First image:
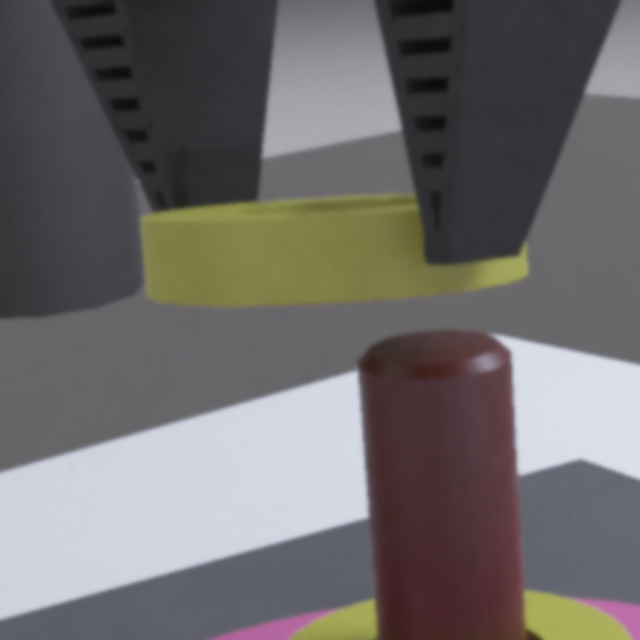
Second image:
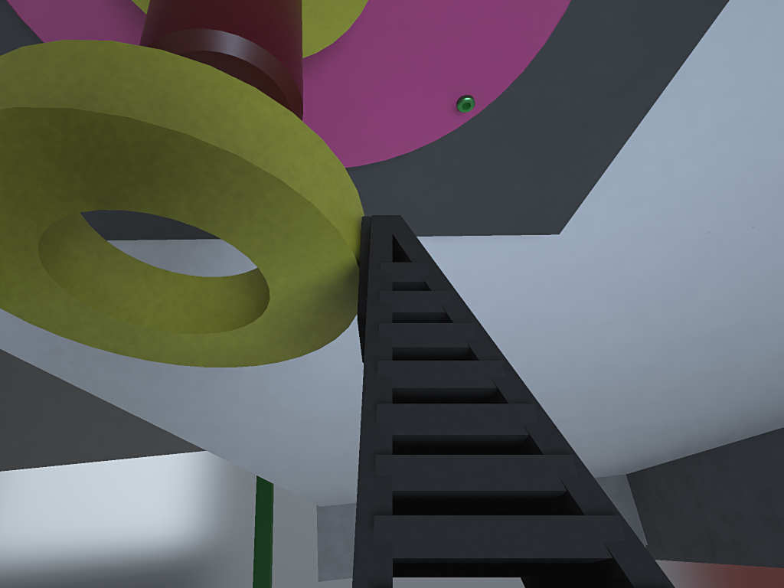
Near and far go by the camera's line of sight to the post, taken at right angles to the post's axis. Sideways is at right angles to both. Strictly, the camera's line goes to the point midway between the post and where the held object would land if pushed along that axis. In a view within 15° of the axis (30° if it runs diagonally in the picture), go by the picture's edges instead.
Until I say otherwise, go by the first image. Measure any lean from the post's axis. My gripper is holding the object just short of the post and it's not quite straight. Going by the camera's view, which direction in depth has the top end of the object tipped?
Away from the camera
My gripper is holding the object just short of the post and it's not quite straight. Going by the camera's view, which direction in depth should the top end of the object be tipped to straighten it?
Toward the camera
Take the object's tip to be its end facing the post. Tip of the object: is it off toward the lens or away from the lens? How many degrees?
Toward the lens, 8°
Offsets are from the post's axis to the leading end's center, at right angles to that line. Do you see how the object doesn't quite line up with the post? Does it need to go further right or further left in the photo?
It needs to go further right.
